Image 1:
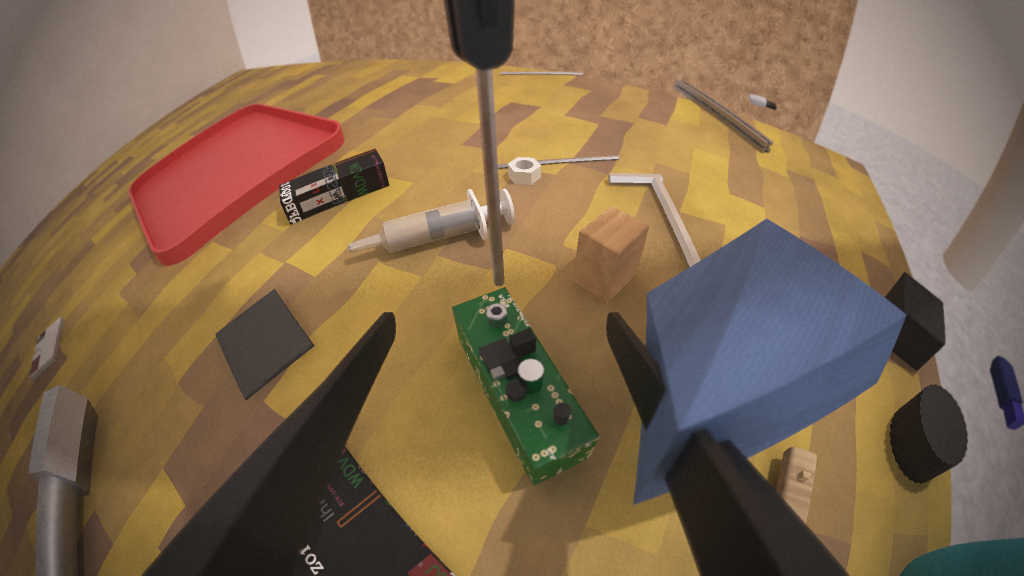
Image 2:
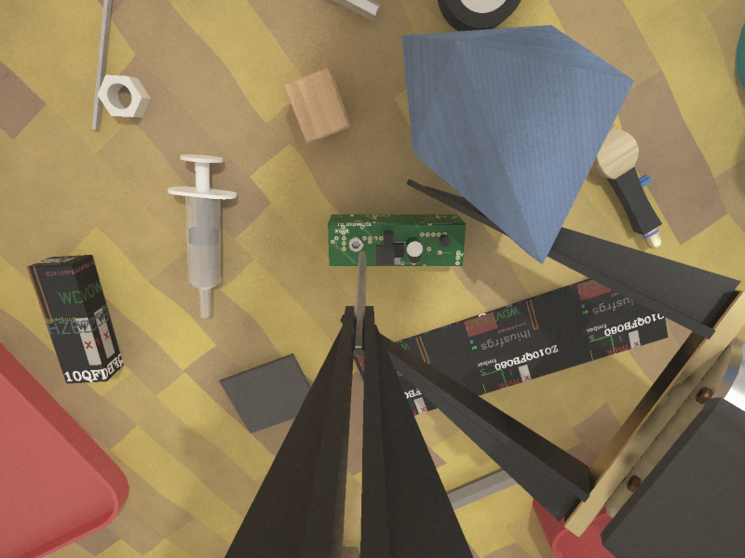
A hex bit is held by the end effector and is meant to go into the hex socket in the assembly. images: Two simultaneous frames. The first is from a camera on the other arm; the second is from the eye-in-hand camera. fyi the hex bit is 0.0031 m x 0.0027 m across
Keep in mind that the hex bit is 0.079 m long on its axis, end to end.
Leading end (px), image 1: (499, 283)
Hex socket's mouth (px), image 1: (496, 310)
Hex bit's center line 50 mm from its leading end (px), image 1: (486, 111)
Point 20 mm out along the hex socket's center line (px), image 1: (492, 265)
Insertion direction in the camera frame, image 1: [0.03, 0.66, 0.75]
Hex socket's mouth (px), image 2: (355, 244)
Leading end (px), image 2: (362, 254)
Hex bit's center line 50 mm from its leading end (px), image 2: (360, 302)
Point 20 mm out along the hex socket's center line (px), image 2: (354, 258)
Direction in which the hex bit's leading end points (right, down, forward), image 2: [-0.01, -0.33, 0.94]
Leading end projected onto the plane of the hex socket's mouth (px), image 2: (363, 244)
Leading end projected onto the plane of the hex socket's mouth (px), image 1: (501, 317)
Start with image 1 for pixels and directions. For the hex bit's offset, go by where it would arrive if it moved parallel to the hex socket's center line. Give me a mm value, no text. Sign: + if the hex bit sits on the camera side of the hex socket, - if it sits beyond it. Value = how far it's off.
3
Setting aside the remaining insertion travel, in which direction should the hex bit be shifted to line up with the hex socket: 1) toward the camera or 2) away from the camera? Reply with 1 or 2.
2
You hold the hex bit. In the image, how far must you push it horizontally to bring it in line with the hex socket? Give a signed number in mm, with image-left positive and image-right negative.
+1 mm
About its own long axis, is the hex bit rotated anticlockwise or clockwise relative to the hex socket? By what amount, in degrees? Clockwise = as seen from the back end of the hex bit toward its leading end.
Hard to tell from this view: somewhere between 19° clockwise and 11° anticlockwise. A closer look or another angle would help.
